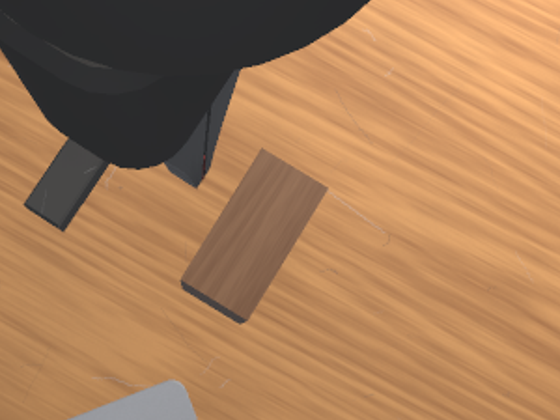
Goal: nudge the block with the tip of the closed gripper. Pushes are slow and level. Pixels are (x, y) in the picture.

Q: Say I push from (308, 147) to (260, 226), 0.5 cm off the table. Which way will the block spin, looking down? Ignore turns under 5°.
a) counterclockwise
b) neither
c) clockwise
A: b

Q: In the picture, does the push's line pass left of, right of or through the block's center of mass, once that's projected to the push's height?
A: Through it

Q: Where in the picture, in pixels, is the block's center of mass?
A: (249, 242)
